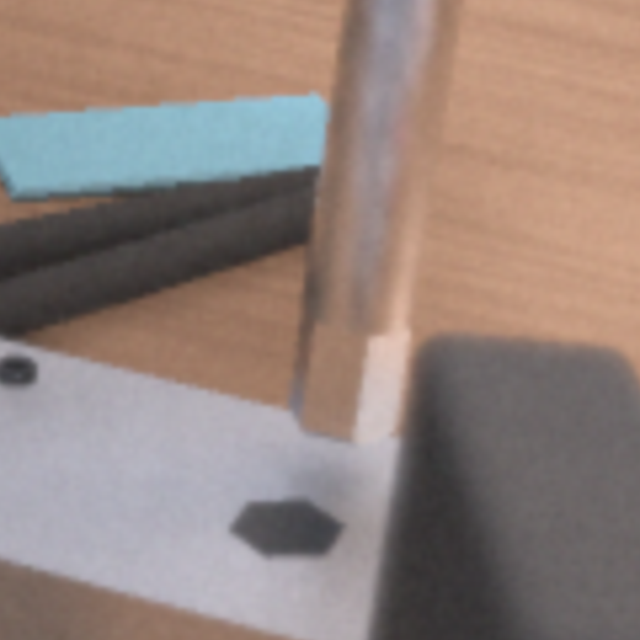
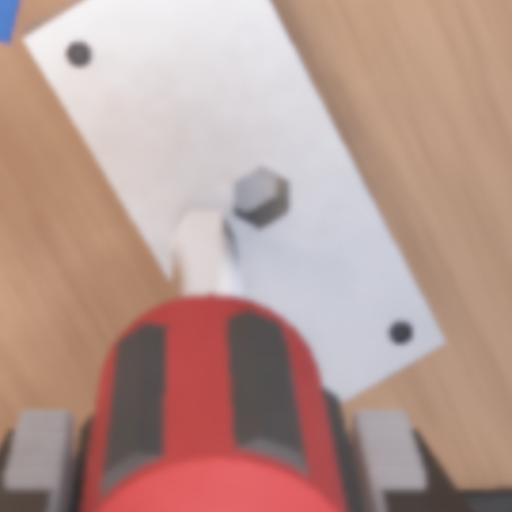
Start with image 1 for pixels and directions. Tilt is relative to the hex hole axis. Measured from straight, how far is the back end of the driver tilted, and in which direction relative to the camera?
8.9°, away from the camera

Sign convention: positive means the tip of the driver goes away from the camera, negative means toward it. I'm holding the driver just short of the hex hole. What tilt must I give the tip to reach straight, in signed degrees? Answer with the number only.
8.9

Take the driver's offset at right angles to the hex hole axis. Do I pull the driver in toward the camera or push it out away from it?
Pull it in toward the camera, 9.6 mm.

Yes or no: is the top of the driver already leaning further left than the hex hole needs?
no

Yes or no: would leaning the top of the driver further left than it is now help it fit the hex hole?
yes

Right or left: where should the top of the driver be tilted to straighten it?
left

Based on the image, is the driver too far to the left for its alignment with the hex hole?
No
